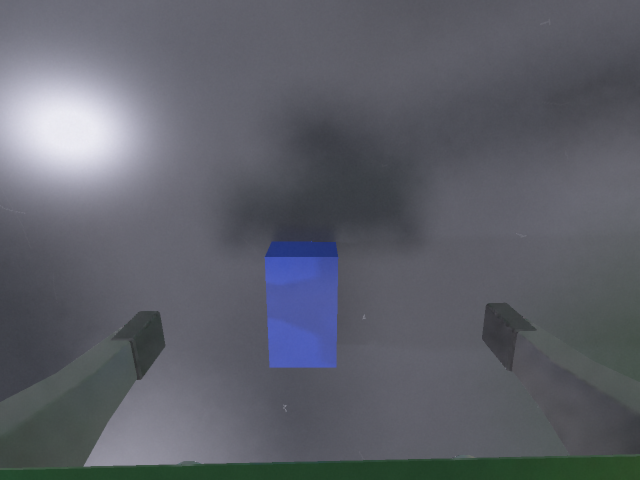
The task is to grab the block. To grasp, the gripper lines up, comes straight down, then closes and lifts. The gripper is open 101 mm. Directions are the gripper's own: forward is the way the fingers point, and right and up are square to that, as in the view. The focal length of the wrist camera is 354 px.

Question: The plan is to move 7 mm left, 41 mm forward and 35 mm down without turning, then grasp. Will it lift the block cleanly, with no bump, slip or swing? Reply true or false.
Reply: true

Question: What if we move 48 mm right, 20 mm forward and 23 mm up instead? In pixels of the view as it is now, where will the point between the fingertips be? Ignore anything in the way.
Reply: [456, 235]

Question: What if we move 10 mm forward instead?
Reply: [322, 310]

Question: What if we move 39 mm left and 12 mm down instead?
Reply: [204, 361]

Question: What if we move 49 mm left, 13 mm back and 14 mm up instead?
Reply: [142, 308]

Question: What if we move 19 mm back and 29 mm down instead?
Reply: [326, 449]

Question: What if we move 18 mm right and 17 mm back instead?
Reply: [390, 356]
